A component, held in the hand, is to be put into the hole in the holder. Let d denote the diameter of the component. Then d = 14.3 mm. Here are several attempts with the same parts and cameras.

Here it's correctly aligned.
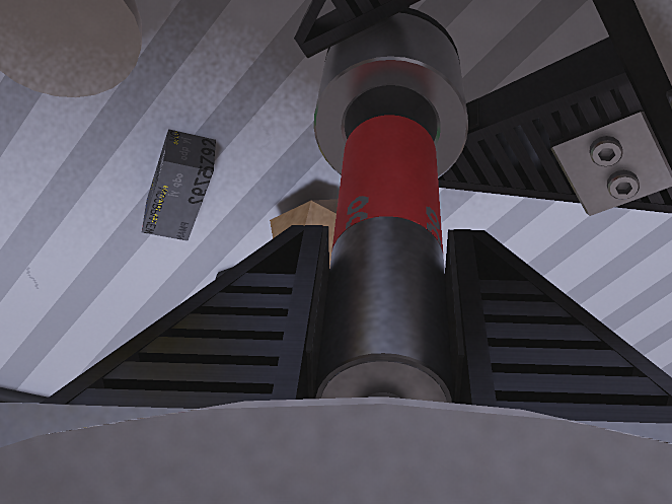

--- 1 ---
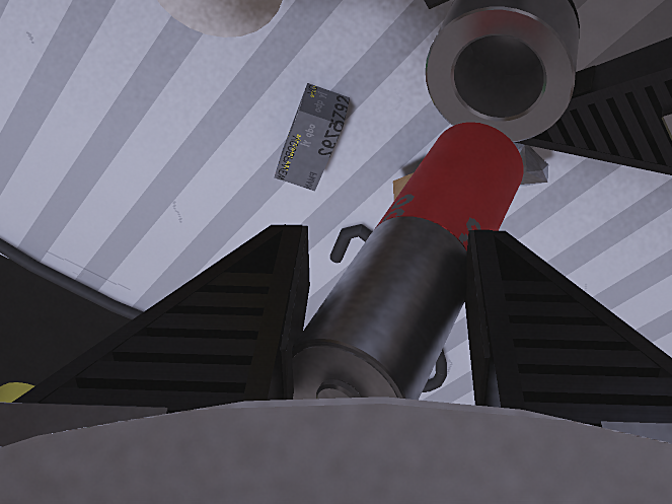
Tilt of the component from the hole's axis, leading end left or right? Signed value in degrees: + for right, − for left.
+7.9
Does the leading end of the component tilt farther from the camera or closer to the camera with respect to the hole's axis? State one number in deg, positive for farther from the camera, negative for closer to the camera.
-1.5
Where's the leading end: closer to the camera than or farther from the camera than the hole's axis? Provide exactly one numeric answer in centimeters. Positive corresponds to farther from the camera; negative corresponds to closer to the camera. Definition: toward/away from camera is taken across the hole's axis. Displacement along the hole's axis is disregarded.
+0.51
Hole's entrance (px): (497, 78)

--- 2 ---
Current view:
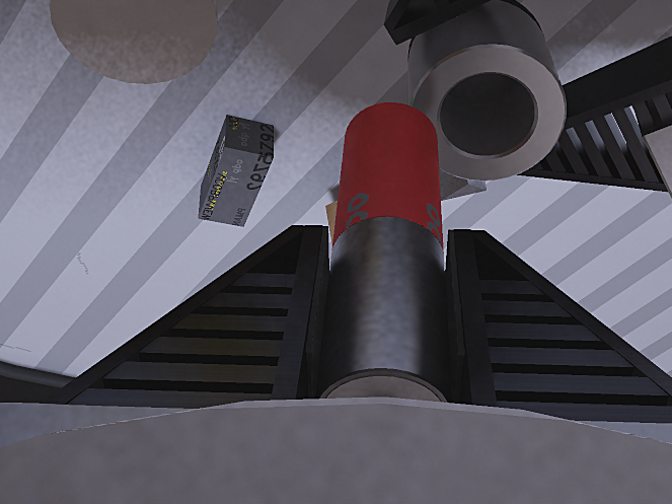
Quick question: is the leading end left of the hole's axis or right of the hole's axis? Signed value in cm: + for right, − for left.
-1.54
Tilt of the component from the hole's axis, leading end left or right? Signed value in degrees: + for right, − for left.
+0.5
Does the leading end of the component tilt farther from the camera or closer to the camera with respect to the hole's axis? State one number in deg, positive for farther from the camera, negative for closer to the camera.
-3.3
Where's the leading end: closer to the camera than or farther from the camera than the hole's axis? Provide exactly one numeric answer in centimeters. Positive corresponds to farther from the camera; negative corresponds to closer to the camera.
-0.17
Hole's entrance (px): (487, 117)

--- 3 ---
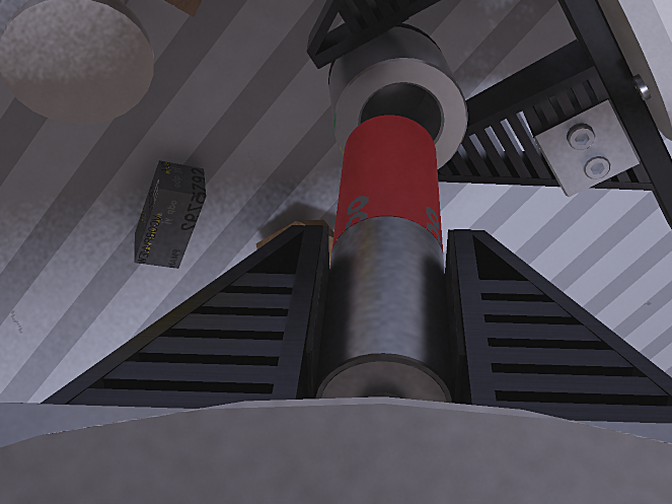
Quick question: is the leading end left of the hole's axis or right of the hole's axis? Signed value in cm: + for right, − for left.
-0.33
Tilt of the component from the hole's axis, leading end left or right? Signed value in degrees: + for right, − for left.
+8.0
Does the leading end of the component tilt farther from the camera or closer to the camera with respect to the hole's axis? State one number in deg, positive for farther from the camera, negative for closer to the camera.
-2.8
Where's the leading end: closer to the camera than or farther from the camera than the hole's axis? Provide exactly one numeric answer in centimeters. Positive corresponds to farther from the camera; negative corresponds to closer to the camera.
-0.72
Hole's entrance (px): (401, 122)

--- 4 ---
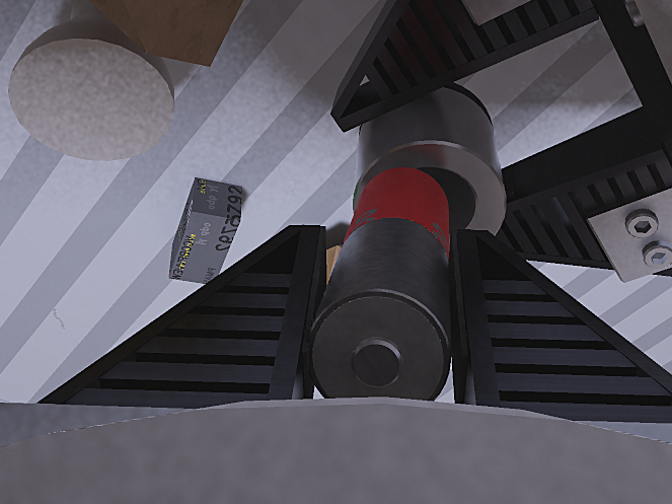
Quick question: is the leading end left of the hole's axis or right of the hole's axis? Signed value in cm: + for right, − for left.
-0.42
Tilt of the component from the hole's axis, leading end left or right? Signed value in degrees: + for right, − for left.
+2.4
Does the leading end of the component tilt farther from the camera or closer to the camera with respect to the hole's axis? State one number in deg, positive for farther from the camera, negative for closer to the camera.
+18.8
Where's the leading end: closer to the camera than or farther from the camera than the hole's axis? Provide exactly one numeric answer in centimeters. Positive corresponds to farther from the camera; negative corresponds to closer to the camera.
-0.30
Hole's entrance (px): (429, 207)

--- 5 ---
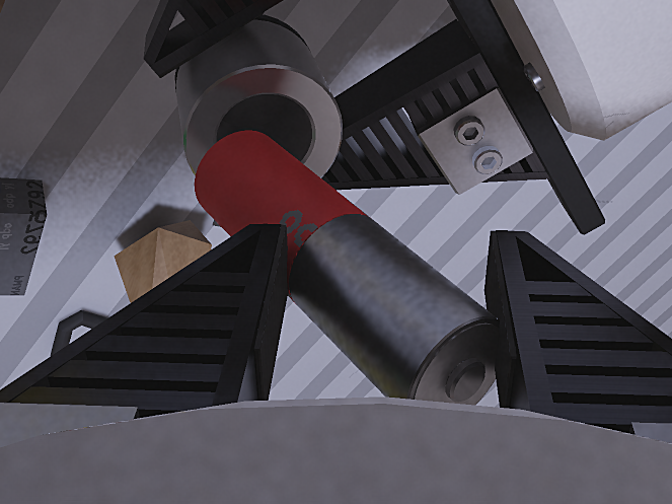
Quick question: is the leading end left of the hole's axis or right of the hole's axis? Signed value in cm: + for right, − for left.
-0.55
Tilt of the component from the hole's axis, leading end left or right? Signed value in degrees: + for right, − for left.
-20.7
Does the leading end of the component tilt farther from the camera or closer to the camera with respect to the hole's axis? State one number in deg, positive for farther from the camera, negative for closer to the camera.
-3.4
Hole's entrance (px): (265, 139)

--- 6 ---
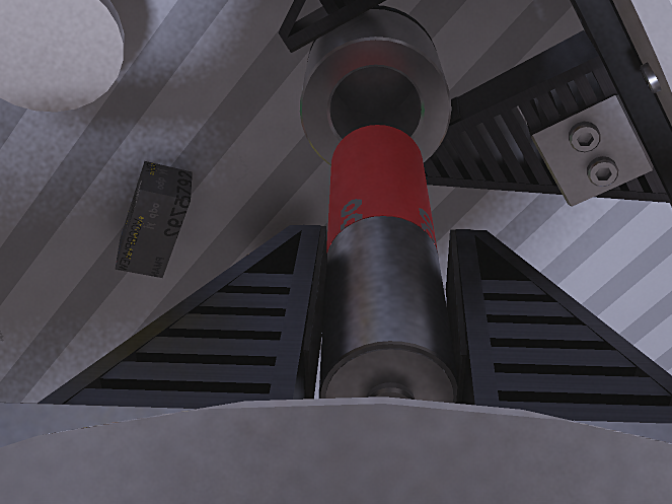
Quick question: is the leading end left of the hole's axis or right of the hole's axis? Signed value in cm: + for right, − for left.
-0.03
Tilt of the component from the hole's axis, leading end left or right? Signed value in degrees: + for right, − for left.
+0.2
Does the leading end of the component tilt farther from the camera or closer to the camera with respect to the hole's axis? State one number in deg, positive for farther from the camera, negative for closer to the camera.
-3.6
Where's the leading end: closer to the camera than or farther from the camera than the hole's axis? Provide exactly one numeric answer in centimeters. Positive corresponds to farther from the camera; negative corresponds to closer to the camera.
+0.46
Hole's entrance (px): (375, 111)
